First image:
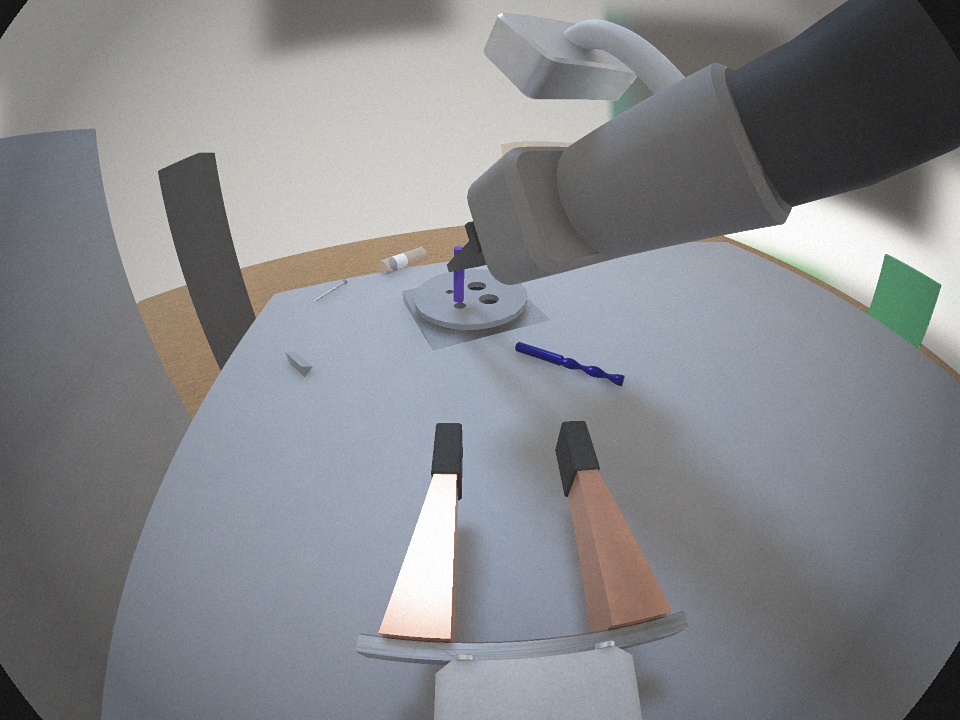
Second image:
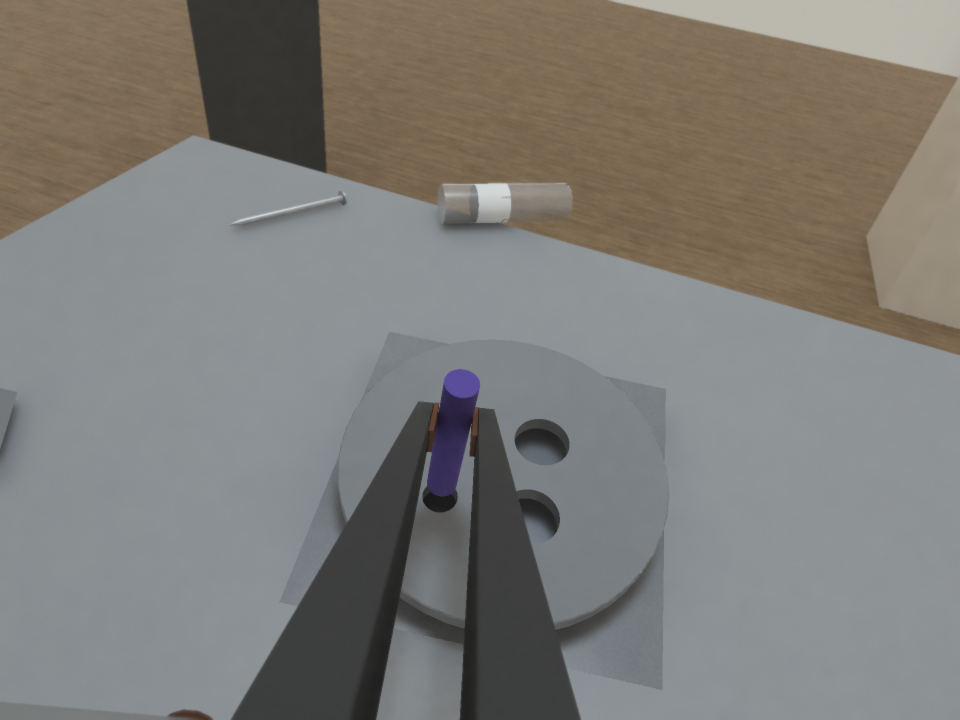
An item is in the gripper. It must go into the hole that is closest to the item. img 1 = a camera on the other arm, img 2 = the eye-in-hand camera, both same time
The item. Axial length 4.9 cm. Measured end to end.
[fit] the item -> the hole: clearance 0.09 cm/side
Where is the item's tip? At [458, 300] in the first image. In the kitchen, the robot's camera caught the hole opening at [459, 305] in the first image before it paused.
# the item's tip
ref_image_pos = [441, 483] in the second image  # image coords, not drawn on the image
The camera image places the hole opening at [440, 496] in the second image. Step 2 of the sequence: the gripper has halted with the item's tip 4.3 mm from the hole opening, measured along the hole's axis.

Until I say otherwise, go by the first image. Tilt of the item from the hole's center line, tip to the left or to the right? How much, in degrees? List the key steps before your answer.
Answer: Tip at [458, 300]
30 mm back along its center line: [459, 269]
If it were straight, that would be at [457, 269]
The difference has a component of 1.9 px to the right
At about 1.19 px/mm, that's 1.9 / 1.19 = 1.6 mm
Its back end leans asin(1.6 / 30) = 3° that way, so its tip points to the left
=> left, 3 degrees
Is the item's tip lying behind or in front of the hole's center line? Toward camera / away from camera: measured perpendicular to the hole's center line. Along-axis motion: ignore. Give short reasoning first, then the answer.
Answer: The first image: tip at [458, 300], hole at [459, 305]
The second image: tip at [441, 483], hole at [440, 496]
Let g be the gap along the axis, d the offset away from the first image's camera, and s the offset to the right in the first image
s ≈ -0.9 mm
In the first image it looks 4.7 mm out along the axis: 0.86 g + 0.51 d = 4.7
In the second image it looks 0.2 mm across the axis (right is positive): 0.48 d + 0.88 s = 0.2
Solving: g = 4.2 mm, d = 2.1 mm
=> behind
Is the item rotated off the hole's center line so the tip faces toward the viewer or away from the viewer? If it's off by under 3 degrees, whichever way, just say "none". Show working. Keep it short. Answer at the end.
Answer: Tip at [458, 300]
30 mm back along its center line: [459, 269]
If it were straight, that would be at [457, 269]
The difference has a component of 0.4 px away from the viewer
At about 0.49 px/mm, that's 0.4 / 0.49 = 0.8 mm
Its back end leans asin(0.8 / 30) = 2° that way, so its tip points toward the viewer
=> none
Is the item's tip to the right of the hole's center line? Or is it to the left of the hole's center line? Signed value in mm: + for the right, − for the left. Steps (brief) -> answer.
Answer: Tip at [458, 300], hole at [459, 305]
Gap along the axis ≈ 4.3 mm
Pushed straight in, it lands at [458, 304]
Its miss has a component of 1.0 px to the left
Scale that way ≈ 1.12 px/mm
Offset = 1.0 / 1.12 = 0.9 mm
=> -0.9
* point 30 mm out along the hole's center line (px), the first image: [458, 275]
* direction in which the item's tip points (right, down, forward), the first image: [-0.03, 0.80, 0.60]
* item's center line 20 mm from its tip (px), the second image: [449, 447]
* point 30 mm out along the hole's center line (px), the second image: [444, 441]
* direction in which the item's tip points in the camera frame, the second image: [-0.16, 0.64, 0.75]
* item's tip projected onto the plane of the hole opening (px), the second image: [441, 490]
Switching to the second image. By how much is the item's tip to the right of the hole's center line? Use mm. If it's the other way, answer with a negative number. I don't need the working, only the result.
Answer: 0.2
